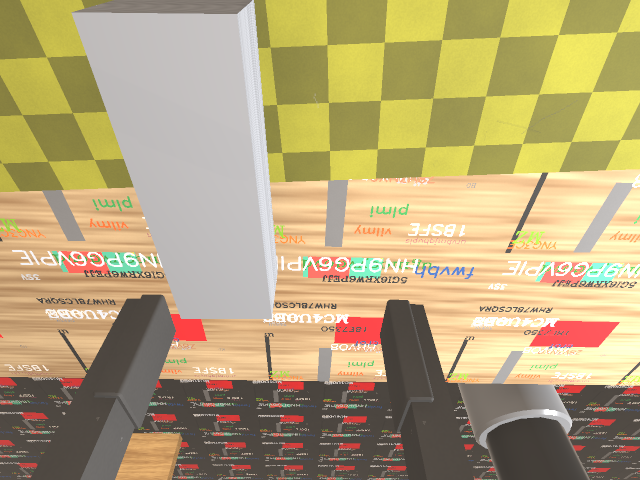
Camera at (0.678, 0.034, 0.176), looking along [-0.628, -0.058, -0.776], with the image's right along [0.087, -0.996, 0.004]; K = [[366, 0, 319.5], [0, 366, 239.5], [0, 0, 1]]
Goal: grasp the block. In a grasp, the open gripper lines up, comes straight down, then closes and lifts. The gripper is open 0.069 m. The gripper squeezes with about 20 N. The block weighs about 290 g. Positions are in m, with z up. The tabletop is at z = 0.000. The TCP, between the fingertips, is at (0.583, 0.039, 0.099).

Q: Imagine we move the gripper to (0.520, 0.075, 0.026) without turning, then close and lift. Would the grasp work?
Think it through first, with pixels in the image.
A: Open fingertips: (165, 281) and (284, 283)
Their height above the table: 0.026 m
Way in: clear.
The fingers overlap it by 0.014 m from their tips.
Width at the pads: 0.052 m
Once gripped, the pads press on it head-on.
Weight: about 290 g
Center of mass: (210, 187), 0.061 m horizontally from the middle of where it's gripped
The pads can hold that.
Answer: Yes

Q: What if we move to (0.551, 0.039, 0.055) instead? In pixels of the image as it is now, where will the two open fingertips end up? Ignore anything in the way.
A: (211, 283) and (357, 286)

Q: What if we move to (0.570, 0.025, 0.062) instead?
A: (237, 267) and (398, 271)

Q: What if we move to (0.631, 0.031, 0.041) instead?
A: (222, 106) and (409, 112)

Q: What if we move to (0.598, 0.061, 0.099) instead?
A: (87, 277) and (320, 282)
